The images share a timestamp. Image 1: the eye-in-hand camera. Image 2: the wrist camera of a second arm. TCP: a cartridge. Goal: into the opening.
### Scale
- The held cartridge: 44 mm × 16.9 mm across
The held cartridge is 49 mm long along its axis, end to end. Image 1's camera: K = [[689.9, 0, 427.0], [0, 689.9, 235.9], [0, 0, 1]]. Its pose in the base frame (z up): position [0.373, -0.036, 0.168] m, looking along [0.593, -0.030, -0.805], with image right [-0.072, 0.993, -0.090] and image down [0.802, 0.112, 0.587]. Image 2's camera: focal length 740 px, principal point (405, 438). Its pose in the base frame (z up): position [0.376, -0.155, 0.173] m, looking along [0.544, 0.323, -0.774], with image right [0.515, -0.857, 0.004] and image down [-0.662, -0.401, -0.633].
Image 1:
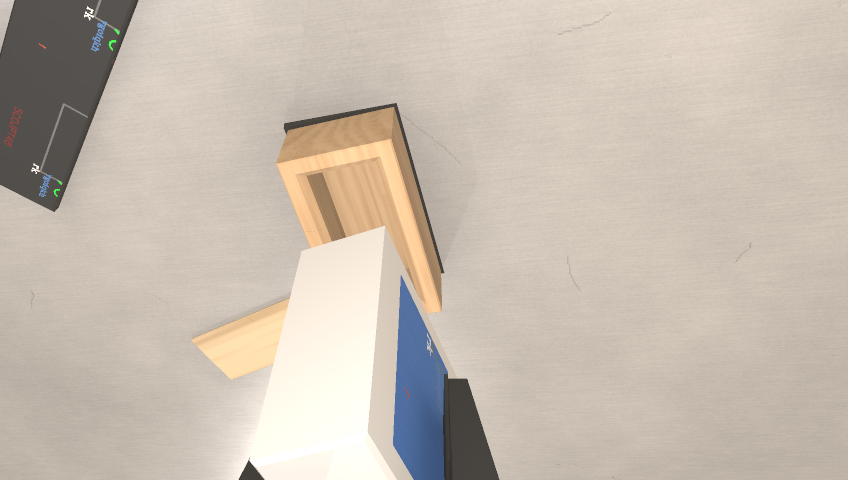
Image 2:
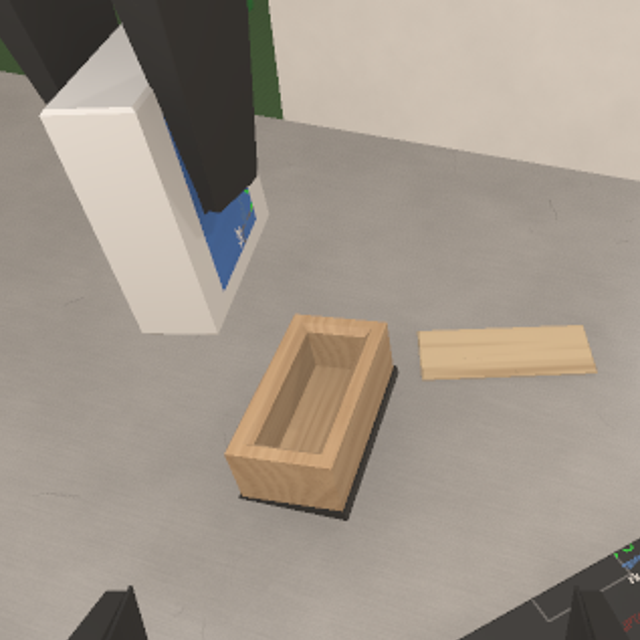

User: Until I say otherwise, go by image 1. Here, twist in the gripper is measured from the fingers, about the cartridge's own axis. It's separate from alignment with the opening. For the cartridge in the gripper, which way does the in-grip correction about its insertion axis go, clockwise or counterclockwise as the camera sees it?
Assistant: clockwise
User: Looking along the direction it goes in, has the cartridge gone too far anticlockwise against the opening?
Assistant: Yes
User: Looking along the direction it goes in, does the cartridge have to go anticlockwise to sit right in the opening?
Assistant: No
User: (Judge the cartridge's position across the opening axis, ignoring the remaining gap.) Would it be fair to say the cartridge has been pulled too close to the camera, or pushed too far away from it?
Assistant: pulled
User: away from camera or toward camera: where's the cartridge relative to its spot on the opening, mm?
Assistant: toward camera, 14.7 mm
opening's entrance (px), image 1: (365, 243)
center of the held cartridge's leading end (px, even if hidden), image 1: (386, 319)
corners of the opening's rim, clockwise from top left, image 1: (305, 179), (374, 164), (417, 300), (356, 311)
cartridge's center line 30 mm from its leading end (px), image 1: (378, 439)
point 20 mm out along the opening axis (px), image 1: (359, 290)
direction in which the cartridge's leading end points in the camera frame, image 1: [0.00, -0.57, 0.82]
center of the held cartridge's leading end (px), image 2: (211, 271)
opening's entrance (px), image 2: (310, 382)
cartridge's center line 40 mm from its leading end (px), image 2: (150, 98)
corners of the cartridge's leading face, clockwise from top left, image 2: (207, 219), (266, 218), (216, 334), (147, 333)
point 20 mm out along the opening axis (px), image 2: (296, 329)
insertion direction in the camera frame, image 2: [0.09, 0.65, 0.76]
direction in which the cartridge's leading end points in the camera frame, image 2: [0.09, 0.65, 0.76]
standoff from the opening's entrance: 46.1 mm
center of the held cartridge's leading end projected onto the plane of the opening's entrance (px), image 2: (259, 407)
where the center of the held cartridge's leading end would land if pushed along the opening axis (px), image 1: (394, 200)
